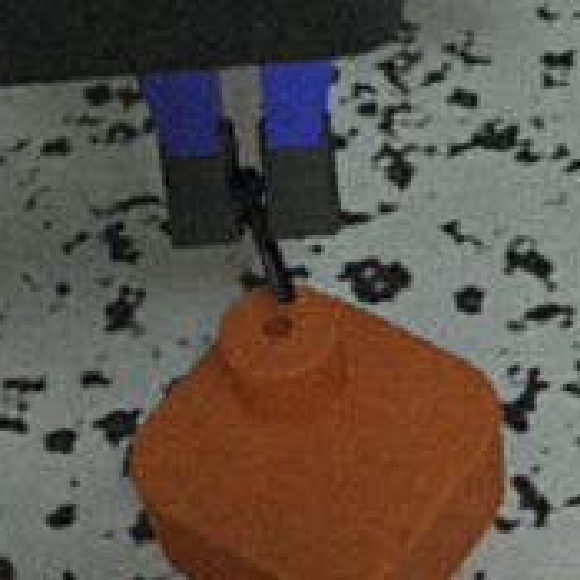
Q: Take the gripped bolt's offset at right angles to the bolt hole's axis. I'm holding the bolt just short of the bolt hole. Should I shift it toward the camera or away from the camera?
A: I should shift it away from the camera.
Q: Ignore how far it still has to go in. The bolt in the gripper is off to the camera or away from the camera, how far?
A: To the camera, 1.1 mm.
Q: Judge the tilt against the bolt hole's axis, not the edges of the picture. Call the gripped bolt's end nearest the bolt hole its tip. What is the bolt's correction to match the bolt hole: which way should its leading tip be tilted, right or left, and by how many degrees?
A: Left, 5 degrees
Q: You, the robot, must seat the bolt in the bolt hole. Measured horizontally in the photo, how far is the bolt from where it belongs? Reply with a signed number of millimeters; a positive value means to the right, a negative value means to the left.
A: +2.2 mm
